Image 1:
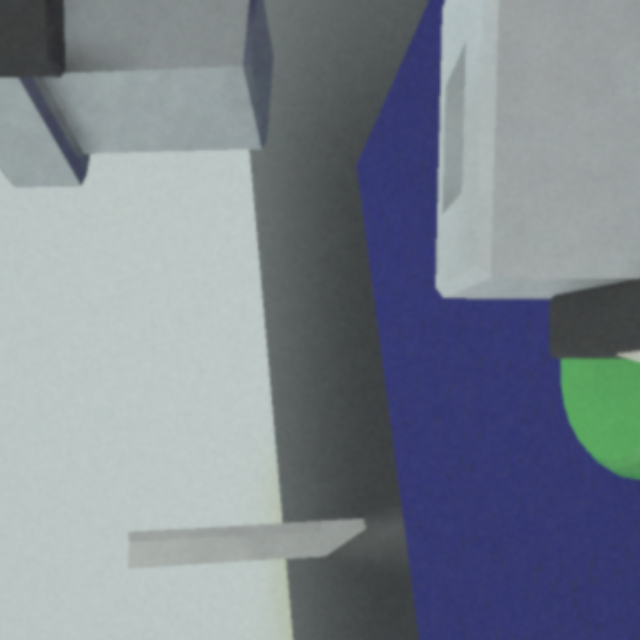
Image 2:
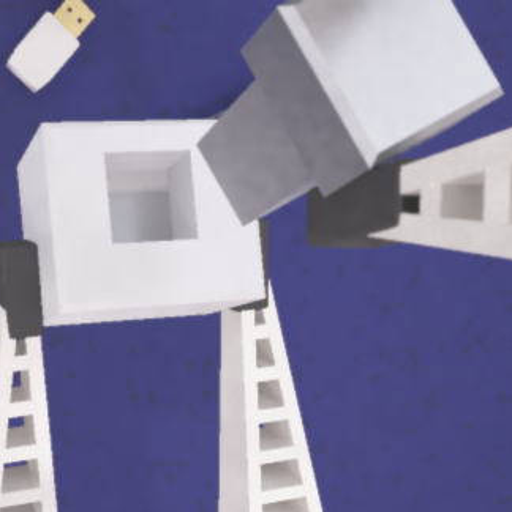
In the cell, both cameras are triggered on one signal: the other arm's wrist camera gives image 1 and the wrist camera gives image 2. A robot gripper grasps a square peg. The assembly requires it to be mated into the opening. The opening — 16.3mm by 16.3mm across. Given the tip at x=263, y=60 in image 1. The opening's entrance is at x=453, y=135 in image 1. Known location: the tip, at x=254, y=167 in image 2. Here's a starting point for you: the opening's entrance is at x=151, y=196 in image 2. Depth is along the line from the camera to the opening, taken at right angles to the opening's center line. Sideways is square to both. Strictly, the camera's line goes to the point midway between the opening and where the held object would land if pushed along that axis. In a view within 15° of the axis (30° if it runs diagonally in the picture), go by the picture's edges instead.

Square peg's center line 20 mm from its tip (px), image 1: x=100, y=67
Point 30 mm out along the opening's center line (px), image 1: x=203, y=136
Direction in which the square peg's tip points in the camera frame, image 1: [0.99, 0.02, -0.14]
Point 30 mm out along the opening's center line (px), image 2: x=223, y=140
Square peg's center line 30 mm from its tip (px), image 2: x=373, y=67
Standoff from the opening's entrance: 23 mm
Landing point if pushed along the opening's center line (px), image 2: x=196, y=204
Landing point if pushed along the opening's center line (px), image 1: x=457, y=58

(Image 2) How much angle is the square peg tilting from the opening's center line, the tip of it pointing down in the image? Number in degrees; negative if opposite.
4.8

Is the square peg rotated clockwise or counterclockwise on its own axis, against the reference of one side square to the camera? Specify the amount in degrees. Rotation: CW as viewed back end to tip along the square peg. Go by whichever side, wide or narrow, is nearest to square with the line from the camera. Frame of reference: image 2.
Clockwise, 10.6 deg

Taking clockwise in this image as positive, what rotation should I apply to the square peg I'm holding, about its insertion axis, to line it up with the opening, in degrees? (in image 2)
+23.9°

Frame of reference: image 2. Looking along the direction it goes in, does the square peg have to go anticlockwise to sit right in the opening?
No

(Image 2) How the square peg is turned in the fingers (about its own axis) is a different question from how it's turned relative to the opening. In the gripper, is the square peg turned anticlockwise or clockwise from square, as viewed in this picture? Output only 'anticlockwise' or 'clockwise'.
anticlockwise

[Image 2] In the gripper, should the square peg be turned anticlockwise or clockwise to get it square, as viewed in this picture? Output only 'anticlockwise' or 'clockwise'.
clockwise

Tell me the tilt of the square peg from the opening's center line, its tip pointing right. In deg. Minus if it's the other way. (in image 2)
0.6

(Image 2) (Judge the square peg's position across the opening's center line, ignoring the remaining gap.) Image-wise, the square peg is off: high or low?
Low

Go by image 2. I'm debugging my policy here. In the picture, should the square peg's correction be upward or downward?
Upward

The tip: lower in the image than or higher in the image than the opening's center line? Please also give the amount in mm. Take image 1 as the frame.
Higher, 8 mm

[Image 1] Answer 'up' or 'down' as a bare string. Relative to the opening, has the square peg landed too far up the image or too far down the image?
up
